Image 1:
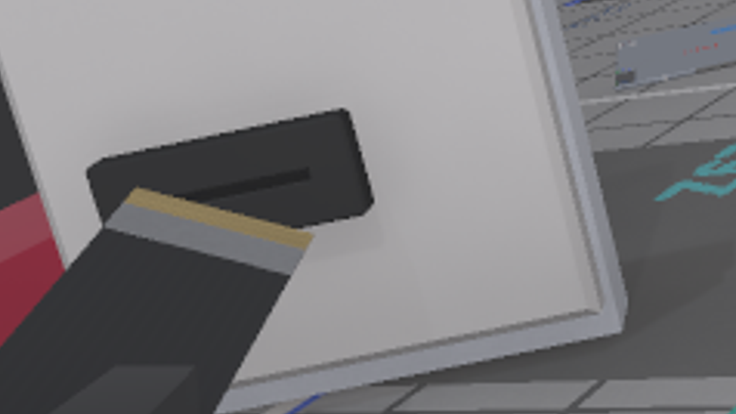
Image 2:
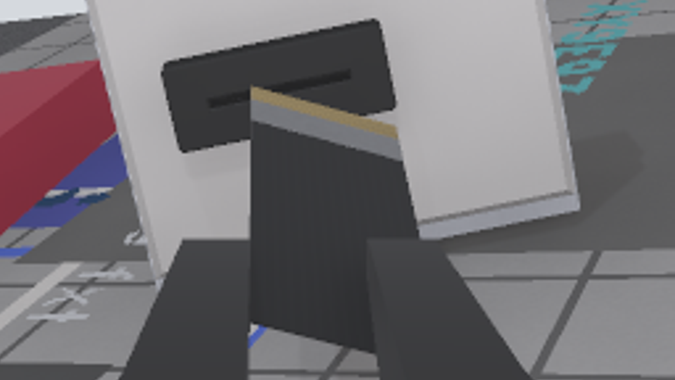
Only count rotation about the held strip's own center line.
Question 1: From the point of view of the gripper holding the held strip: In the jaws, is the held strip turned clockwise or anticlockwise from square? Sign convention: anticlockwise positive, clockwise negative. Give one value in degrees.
-17

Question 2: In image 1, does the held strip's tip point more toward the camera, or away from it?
away

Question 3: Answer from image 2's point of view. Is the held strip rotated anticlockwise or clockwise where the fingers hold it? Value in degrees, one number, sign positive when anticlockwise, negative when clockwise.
-17

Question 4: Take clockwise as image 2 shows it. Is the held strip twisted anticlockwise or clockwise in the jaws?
clockwise

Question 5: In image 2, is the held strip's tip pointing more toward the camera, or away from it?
away
